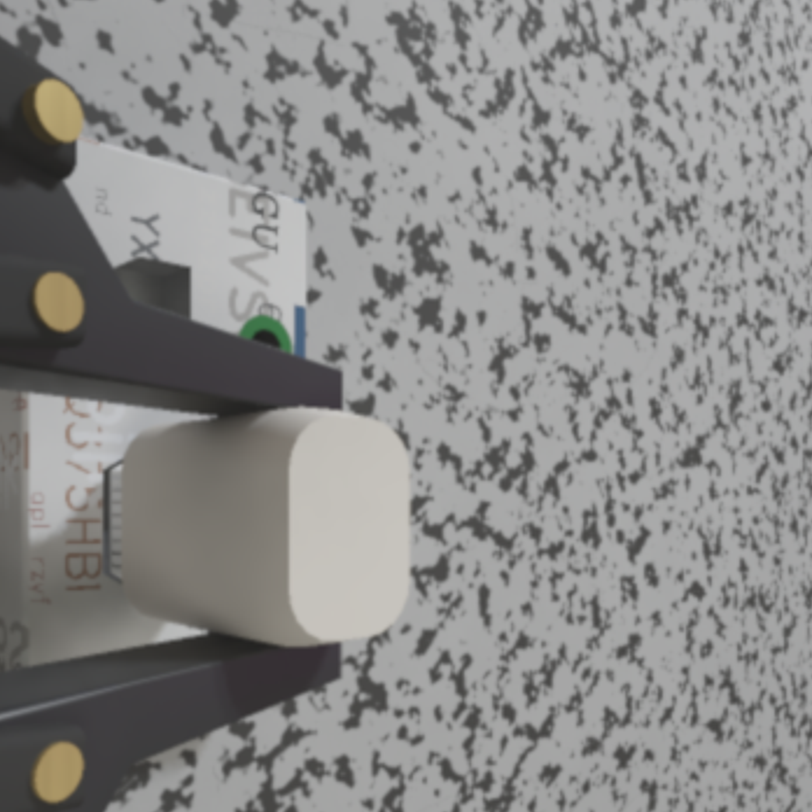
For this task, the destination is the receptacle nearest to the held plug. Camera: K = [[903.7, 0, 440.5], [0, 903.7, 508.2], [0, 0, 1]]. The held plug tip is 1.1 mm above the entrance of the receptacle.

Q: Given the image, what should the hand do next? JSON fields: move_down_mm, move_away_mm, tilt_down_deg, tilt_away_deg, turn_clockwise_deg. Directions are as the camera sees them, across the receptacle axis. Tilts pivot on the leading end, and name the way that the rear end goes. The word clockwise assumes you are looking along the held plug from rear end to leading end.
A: {"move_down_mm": 0.1, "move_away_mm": -0.2, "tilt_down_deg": 0, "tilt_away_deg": 0, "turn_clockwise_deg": 0}
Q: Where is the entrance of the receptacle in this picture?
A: [148, 521]
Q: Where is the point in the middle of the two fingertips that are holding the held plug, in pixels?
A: [293, 524]
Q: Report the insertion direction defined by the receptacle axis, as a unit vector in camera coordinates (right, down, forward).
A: [-0.71, -0.01, 0.71]
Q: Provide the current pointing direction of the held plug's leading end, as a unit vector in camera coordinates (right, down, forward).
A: [-0.71, -0.01, 0.71]
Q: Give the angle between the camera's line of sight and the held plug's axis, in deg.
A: 27.3°
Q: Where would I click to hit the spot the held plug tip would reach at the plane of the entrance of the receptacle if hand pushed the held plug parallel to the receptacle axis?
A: [149, 520]
